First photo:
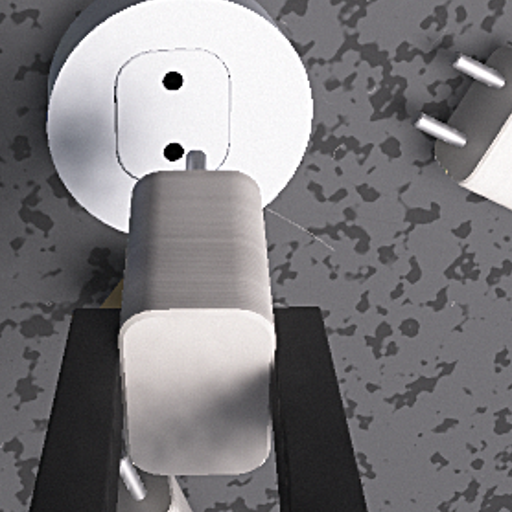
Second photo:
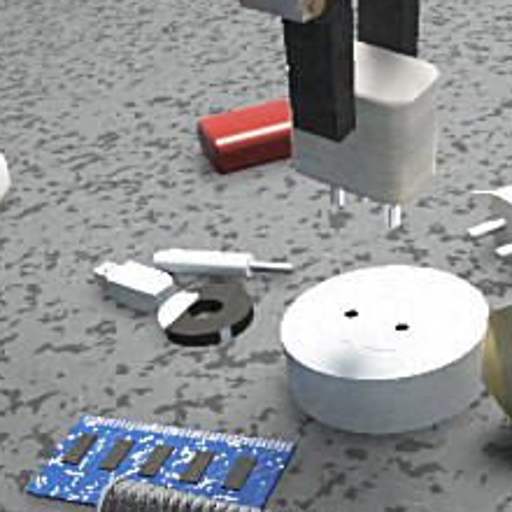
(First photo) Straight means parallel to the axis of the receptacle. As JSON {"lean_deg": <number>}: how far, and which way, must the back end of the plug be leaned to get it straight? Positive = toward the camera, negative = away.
{"lean_deg": 9}

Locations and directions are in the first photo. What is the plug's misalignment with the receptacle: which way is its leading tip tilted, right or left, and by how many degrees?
Right, 11 degrees

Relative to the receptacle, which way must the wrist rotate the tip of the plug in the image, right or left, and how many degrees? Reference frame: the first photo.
Left, 11 degrees
